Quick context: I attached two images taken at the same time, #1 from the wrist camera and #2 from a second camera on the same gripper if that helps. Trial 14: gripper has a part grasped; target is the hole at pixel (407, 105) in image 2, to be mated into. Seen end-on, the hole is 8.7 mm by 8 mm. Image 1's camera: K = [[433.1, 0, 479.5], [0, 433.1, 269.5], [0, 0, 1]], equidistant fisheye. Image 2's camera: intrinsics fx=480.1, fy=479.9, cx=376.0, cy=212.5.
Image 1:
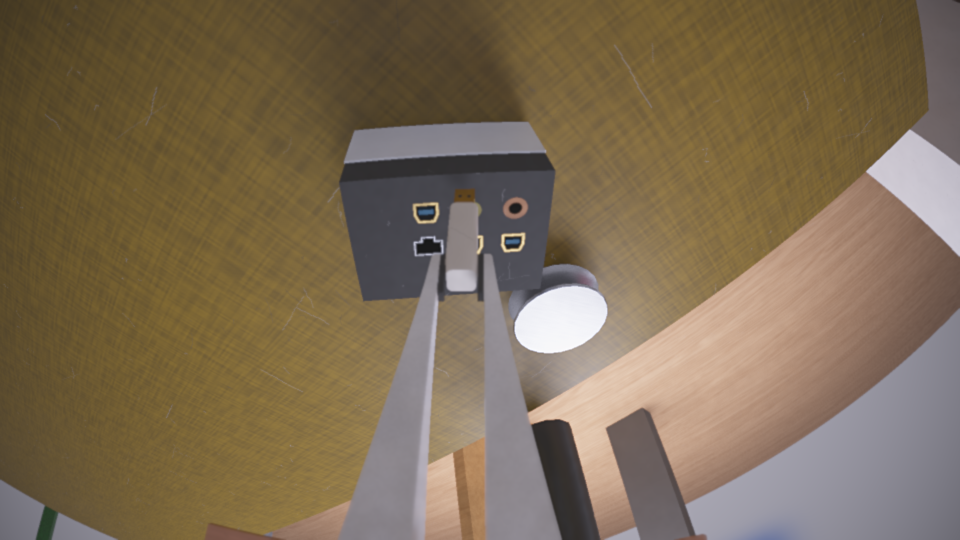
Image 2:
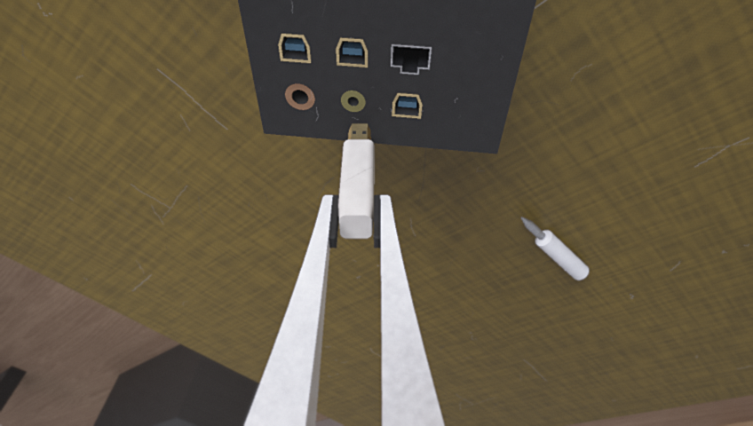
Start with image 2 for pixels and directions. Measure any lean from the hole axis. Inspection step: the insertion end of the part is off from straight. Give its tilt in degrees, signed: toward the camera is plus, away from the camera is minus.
-4.1°

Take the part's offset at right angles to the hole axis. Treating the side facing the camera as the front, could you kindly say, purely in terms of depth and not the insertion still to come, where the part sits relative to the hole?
Behind it

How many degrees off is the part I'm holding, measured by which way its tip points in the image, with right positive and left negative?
-6.4°

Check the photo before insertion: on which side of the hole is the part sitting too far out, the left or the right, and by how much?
The left, 15 mm

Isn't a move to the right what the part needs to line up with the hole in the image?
Yes
